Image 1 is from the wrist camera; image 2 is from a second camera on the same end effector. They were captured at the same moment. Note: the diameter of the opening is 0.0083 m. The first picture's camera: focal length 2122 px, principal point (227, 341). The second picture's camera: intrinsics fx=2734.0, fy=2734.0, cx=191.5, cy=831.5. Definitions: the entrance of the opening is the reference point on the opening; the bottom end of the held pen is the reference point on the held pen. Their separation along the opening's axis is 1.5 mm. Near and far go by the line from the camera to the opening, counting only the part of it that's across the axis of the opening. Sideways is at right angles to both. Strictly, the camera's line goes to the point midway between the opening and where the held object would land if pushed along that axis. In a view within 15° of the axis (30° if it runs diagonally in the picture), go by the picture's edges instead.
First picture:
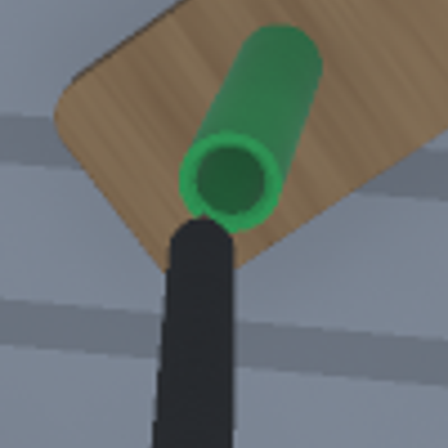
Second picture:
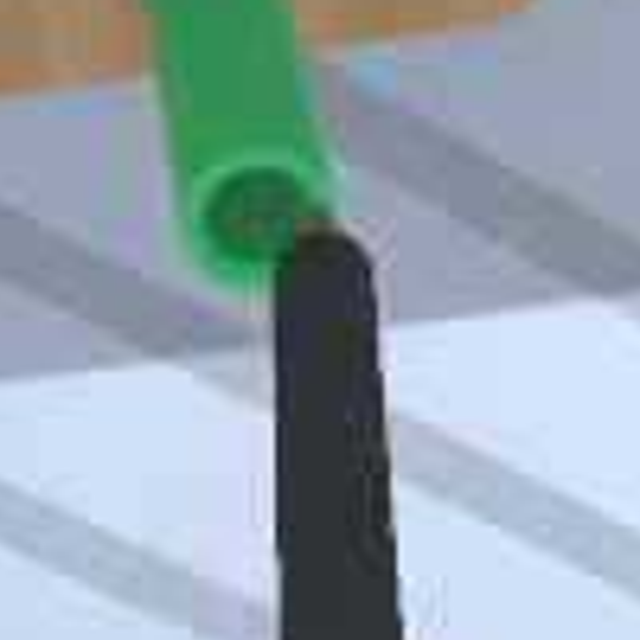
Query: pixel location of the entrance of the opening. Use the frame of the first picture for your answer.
(229, 182)

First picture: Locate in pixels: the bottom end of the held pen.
(203, 216)

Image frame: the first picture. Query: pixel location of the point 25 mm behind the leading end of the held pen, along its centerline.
(199, 292)

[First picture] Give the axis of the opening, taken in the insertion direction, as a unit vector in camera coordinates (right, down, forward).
[0.13, -0.37, 0.92]

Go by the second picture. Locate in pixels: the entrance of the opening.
(259, 221)

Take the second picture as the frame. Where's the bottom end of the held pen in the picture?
(319, 207)

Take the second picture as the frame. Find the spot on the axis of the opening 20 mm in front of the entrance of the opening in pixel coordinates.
(288, 363)

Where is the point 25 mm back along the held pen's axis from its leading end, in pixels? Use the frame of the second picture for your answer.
(327, 367)

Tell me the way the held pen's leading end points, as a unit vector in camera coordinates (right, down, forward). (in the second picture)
[0.02, -0.62, 0.79]

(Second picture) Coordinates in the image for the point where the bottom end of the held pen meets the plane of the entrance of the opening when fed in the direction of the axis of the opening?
(317, 198)

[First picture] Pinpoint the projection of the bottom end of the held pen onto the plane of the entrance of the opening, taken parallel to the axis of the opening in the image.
(205, 212)

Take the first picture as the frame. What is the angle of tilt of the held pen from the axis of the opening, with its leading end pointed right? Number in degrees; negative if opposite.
-7

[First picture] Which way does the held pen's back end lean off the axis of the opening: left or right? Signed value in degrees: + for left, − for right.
-7

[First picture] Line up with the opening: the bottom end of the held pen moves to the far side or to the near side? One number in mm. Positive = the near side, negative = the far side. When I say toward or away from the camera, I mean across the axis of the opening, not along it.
+5

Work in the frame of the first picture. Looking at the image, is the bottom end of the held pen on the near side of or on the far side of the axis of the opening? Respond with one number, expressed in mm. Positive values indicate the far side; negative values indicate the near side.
+5

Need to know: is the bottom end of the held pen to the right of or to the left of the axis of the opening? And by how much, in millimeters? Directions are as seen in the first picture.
1 mm left

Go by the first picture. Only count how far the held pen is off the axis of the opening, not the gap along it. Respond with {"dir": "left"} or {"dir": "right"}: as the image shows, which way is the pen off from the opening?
{"dir": "left"}

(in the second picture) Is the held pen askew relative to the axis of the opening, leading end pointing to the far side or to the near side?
far side

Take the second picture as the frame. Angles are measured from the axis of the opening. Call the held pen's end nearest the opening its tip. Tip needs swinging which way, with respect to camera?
Toward the camera.
